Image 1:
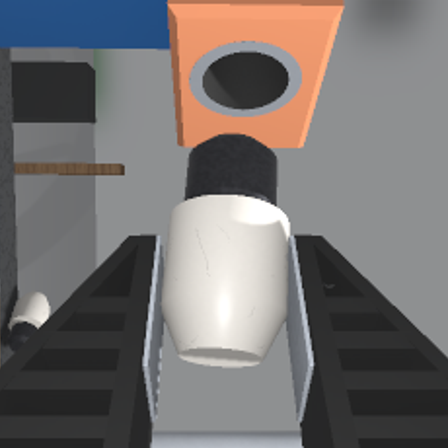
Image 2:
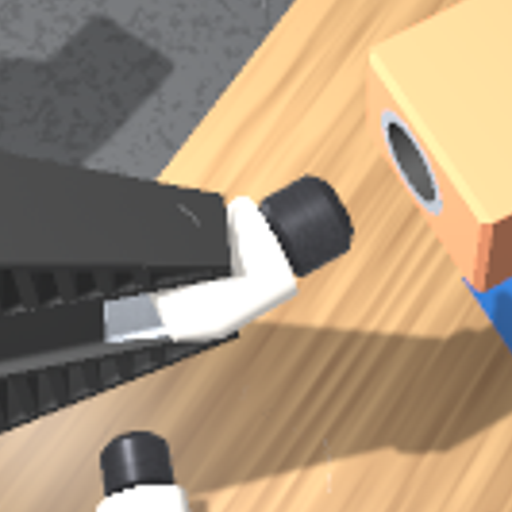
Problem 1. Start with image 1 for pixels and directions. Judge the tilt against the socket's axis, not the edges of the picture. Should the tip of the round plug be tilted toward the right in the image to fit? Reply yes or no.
no

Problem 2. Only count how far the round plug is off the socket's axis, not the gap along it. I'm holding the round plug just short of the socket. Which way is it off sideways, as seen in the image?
Left.

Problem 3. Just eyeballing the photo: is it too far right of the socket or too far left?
It's too far left.
